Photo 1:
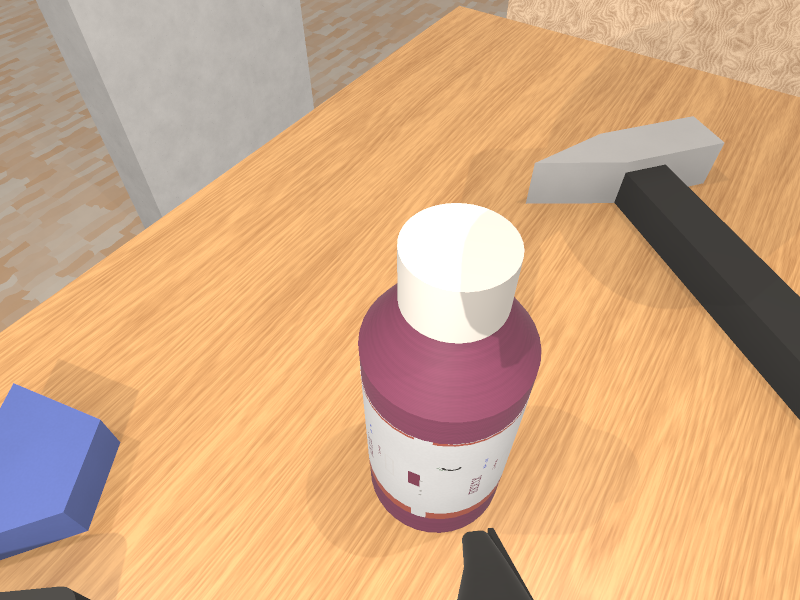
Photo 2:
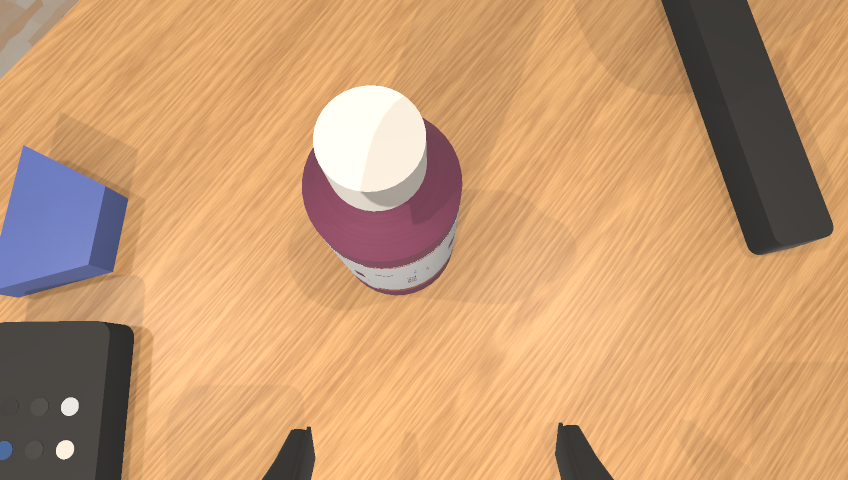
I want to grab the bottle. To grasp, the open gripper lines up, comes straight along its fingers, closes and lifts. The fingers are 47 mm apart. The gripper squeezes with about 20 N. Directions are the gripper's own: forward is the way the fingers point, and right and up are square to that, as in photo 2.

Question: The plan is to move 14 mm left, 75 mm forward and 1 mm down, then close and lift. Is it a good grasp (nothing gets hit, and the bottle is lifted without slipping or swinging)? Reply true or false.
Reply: false
